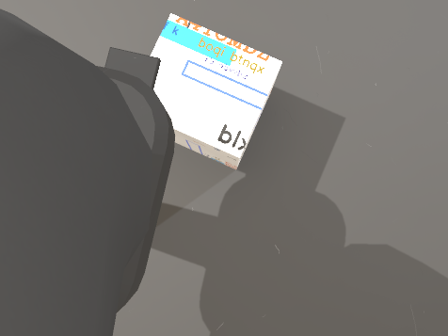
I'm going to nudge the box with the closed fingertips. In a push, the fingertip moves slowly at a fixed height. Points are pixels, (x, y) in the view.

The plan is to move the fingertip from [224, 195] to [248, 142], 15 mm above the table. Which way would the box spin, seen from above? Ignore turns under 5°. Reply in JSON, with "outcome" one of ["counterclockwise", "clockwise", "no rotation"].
{"outcome": "counterclockwise"}
